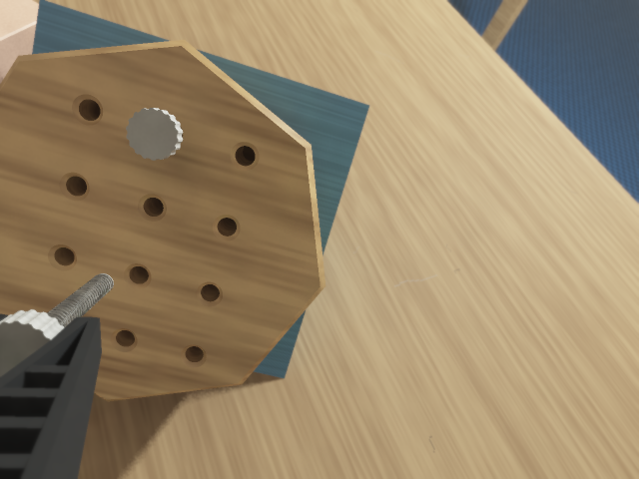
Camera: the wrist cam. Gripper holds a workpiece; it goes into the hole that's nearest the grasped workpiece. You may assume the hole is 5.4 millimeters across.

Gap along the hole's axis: 17.6 mm
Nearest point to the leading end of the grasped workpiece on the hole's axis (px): (113, 300)
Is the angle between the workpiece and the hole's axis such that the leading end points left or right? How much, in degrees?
0 degrees
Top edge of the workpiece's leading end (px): (102, 273)
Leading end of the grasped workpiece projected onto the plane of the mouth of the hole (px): (129, 261)
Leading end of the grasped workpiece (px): (103, 282)
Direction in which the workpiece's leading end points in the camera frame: [-0.07, -0.25, 0.97]
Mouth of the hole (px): (137, 276)
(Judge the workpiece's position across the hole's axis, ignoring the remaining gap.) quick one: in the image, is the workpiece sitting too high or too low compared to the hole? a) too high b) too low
a
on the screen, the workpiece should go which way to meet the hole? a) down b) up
a
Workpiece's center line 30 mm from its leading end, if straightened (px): (32, 341)
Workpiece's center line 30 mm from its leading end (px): (32, 342)
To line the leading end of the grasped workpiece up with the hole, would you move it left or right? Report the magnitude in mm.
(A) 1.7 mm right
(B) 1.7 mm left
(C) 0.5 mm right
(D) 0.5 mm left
A
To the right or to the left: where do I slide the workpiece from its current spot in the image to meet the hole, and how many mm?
To the right, 1.7 mm
